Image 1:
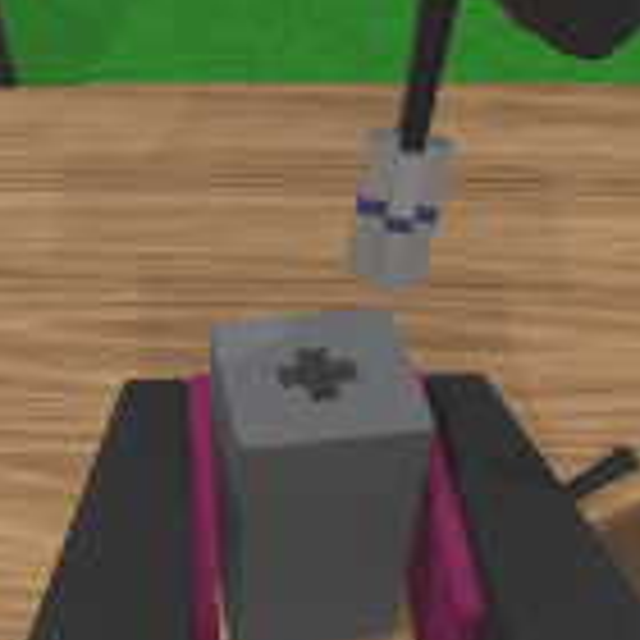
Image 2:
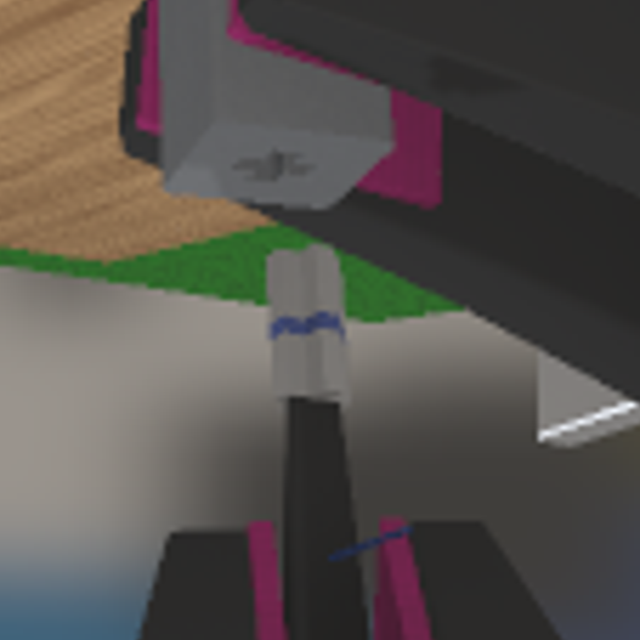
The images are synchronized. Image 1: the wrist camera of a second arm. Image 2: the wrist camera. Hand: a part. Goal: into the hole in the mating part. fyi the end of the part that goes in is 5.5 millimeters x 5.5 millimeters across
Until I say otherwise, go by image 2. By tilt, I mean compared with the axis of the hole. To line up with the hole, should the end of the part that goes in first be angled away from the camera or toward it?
toward
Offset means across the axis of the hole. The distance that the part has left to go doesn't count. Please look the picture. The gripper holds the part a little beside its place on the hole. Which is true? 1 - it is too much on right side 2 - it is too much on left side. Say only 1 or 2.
1
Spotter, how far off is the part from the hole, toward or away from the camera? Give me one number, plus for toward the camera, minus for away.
+3.8 mm
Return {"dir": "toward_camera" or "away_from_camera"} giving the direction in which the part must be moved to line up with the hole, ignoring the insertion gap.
{"dir": "away_from_camera"}
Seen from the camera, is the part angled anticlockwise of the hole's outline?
No
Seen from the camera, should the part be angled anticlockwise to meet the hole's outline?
Yes
